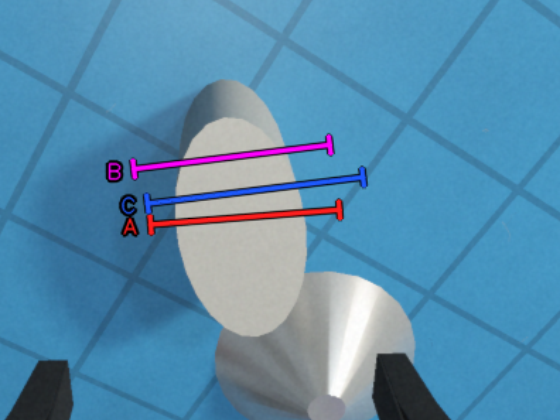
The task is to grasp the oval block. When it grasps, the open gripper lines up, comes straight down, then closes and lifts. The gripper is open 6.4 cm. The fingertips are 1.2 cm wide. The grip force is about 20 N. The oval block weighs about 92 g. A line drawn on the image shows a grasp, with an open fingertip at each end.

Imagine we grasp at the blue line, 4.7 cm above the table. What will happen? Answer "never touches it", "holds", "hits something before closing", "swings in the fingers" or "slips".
never touches it
